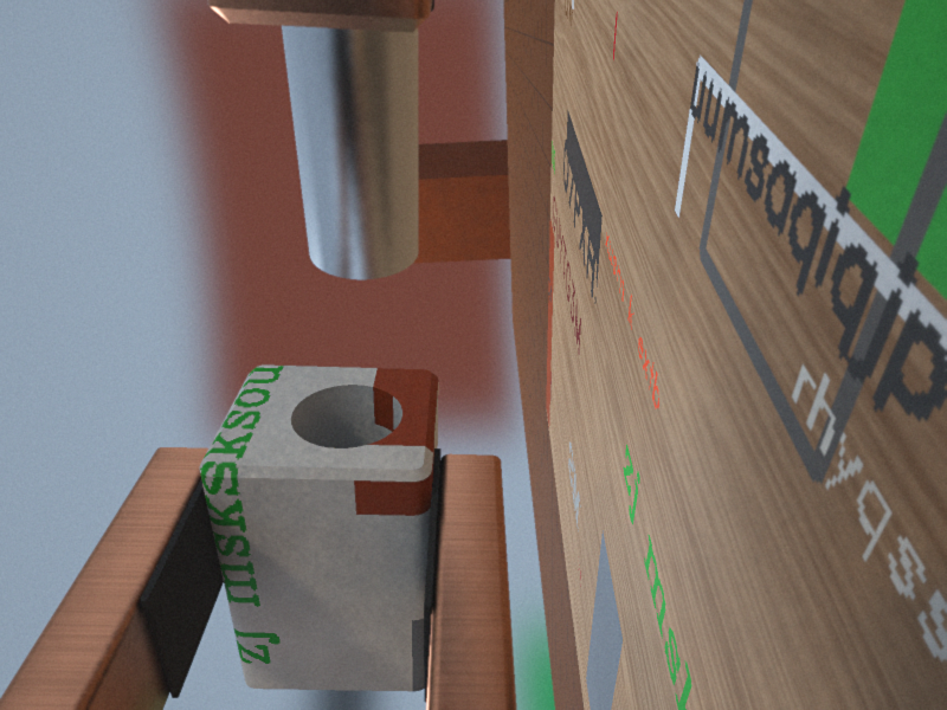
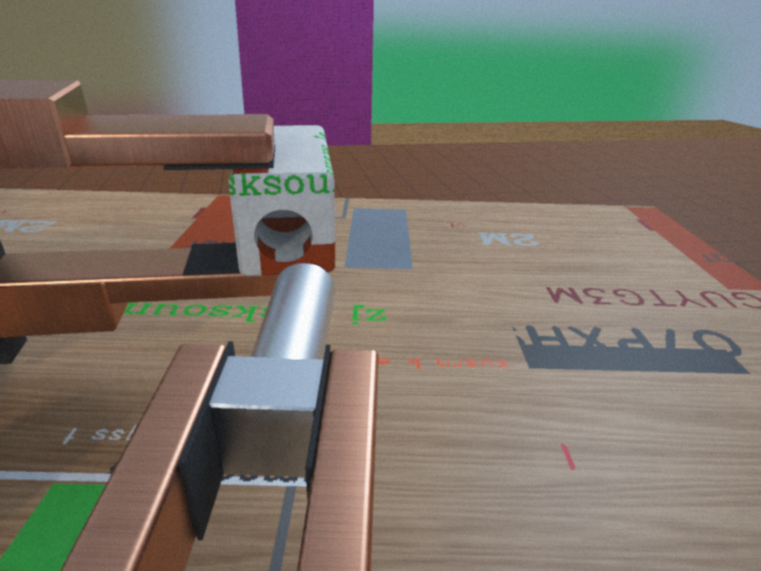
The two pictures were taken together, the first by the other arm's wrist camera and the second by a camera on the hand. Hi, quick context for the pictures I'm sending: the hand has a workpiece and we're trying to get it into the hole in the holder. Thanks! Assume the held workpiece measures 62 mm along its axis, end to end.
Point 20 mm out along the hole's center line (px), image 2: (283, 263)
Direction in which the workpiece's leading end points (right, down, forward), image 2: [0.02, -0.53, 0.85]
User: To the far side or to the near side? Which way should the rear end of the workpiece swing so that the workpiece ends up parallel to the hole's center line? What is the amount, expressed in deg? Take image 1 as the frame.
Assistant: Far side, 10°
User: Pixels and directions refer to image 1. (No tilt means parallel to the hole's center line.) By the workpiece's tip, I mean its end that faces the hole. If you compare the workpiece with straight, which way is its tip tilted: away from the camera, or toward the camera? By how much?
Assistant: Away from the camera, 10 degrees
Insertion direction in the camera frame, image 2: [-0.15, -0.52, 0.84]
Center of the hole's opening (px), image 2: (283, 236)
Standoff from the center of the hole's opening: 30.5 mm
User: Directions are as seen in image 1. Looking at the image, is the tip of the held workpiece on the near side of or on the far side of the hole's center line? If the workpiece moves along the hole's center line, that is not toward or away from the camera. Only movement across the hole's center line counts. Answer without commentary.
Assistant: Far side
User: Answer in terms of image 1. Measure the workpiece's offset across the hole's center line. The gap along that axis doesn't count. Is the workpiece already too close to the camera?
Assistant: No
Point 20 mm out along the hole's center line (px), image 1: (340, 319)
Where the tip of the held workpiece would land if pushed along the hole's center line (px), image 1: (371, 395)
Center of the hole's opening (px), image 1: (347, 414)
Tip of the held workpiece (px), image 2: (305, 289)
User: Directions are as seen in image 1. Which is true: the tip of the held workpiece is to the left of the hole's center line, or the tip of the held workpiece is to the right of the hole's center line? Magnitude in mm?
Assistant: Right, 4.8 mm
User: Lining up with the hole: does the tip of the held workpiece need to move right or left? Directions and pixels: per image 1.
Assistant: Left
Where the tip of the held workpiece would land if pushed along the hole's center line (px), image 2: (302, 244)
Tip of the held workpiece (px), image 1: (364, 249)
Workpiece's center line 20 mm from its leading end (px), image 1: (357, 138)
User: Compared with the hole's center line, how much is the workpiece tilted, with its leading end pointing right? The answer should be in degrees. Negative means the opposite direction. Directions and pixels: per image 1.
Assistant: 1
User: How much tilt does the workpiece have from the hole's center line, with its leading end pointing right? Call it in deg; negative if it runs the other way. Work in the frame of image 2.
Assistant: 10
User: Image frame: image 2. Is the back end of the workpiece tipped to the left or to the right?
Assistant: left
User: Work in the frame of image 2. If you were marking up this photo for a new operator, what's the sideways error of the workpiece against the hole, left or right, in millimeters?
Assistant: Right, 6.7 mm
